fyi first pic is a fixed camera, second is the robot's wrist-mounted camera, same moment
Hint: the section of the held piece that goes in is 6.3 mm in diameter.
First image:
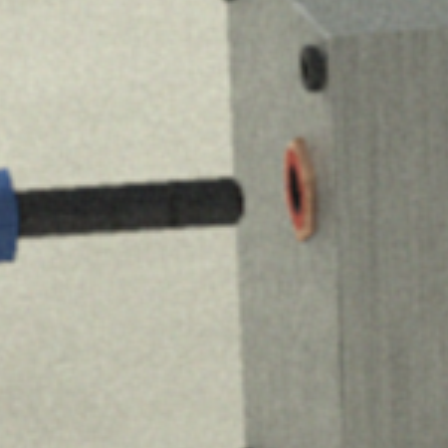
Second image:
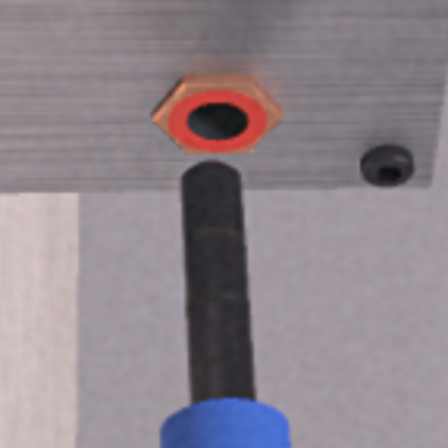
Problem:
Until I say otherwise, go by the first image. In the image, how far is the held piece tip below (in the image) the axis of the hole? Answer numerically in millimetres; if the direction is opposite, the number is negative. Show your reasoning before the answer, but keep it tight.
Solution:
Tip at (240, 200), hole at (295, 189)
Gap along the axis ≈ 7.1 mm
Pushed straight in, it lands at (294, 195)
Its miss has a component of 5.5 px toward the bottom of the picture
Scale that way ≈ 7.9 px/mm
Offset = 5.5 / 7.9 = 0.7 mm
Final answer: +0.7
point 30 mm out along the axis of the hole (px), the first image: (64, 211)
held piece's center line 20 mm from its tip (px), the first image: (87, 210)
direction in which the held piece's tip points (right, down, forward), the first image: [0.99, -0.05, 0.10]
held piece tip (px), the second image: (210, 173)
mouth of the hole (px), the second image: (217, 121)
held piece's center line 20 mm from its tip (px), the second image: (219, 338)
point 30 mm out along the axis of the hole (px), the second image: (221, 366)
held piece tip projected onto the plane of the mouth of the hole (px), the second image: (209, 120)
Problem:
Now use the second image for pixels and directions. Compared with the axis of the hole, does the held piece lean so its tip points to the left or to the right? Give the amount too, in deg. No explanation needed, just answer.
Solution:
2° left
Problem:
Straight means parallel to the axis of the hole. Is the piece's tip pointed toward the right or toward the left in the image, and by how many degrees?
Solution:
Toward the left, 2°
